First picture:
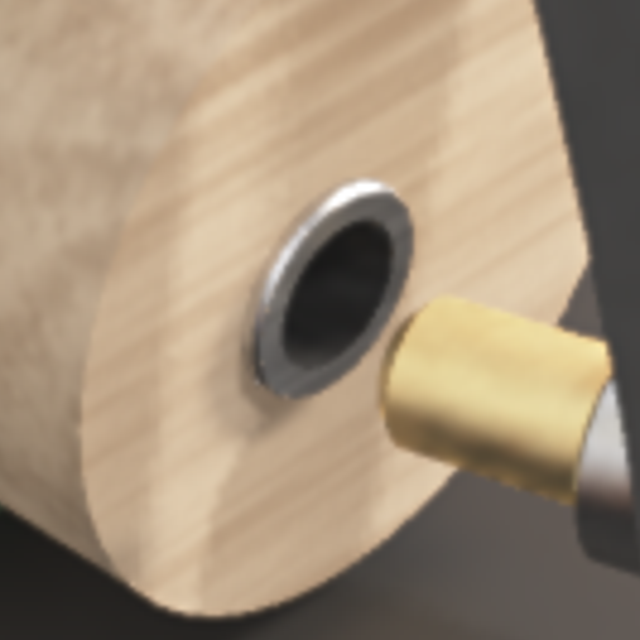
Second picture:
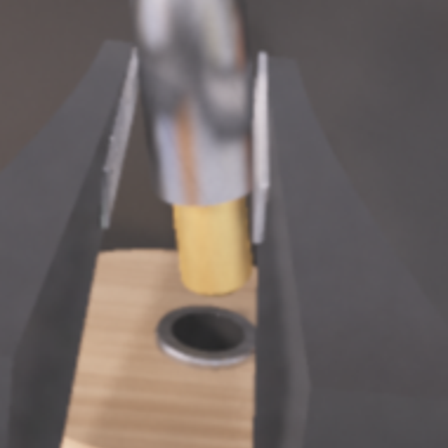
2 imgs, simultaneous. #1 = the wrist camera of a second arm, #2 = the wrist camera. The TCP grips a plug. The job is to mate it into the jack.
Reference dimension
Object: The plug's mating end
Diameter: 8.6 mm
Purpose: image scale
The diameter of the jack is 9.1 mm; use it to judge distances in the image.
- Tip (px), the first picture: (404, 365)
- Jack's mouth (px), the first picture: (337, 294)
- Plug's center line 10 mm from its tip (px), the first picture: (569, 418)
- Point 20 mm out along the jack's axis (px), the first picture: (622, 459)
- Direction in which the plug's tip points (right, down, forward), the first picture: [-0.83, -0.33, 0.45]
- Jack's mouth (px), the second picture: (207, 331)
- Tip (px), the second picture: (218, 283)
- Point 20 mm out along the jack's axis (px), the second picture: (224, 175)
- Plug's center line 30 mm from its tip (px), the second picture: (193, 52)
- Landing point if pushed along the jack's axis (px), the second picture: (213, 326)
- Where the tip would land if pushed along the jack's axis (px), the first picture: (327, 320)

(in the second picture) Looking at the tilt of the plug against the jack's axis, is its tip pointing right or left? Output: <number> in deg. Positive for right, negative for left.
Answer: 11

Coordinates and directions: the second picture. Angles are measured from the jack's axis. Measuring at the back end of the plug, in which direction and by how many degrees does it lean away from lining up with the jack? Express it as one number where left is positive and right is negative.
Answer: +11°

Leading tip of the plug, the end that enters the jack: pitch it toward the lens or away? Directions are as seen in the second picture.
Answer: Toward the lens

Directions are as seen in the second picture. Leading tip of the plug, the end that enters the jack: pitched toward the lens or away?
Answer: Away

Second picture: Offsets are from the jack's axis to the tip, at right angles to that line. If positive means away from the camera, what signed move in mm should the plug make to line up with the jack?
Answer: -1.4 mm

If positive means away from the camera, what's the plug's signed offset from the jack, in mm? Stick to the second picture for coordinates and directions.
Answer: +1.4 mm
